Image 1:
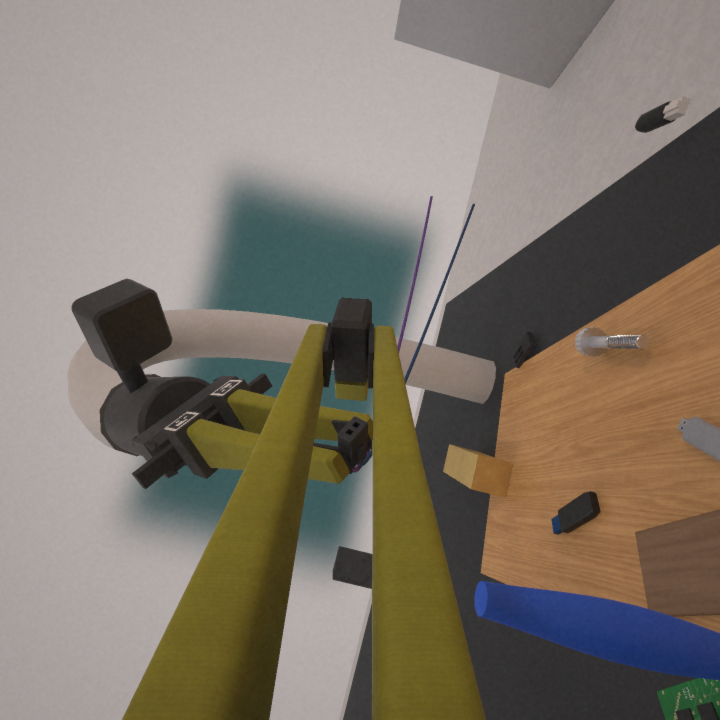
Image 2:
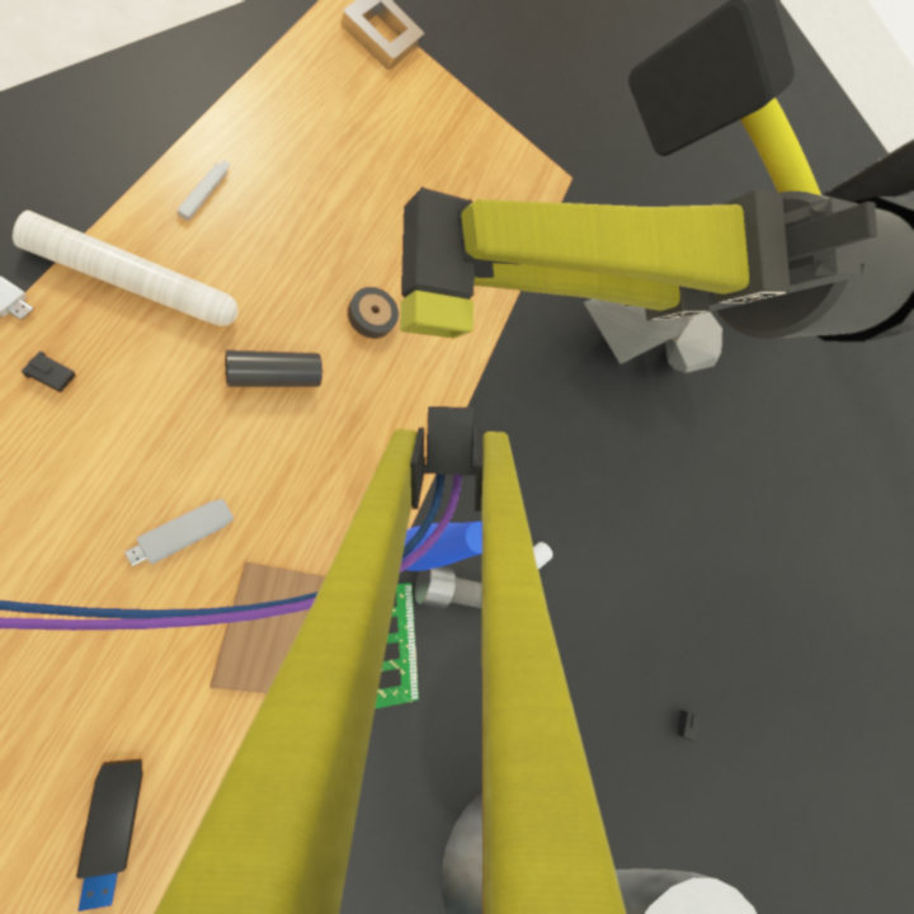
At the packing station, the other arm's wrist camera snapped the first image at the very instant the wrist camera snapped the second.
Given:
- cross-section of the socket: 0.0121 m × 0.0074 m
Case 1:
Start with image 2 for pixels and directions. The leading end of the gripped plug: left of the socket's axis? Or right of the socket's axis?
right

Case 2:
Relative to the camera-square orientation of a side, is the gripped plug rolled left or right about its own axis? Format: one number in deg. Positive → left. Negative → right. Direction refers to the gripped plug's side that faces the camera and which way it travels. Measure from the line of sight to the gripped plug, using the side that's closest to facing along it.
2.3

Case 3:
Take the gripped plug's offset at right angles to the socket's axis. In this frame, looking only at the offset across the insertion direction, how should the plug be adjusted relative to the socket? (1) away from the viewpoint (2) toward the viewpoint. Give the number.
2

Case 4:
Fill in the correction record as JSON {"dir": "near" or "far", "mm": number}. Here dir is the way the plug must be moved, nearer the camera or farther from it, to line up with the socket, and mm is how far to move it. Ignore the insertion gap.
{"dir": "near", "mm": 1.8}

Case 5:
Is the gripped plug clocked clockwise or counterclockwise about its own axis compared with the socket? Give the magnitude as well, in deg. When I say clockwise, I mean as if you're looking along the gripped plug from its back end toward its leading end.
counterclockwise, 27.7°

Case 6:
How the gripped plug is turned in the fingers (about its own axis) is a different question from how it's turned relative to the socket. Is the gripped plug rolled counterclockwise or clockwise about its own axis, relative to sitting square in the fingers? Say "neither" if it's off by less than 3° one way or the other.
neither
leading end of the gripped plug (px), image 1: (352, 428)
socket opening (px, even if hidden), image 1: (354, 385)
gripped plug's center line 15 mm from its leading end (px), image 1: (353, 452)
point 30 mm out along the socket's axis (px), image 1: (355, 438)
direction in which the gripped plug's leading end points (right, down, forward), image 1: [0.00, -0.77, -0.64]
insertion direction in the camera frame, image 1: [0.00, -0.77, -0.64]
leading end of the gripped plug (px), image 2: (451, 407)
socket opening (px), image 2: (436, 331)
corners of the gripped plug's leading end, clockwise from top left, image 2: (427, 405), (474, 407), (474, 409), (429, 408)
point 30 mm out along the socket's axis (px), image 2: (432, 453)
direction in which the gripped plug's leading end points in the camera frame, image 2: [0.03, -1.00, 0.02]
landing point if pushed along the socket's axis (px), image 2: (453, 334)
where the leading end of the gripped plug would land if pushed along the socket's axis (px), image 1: (351, 394)
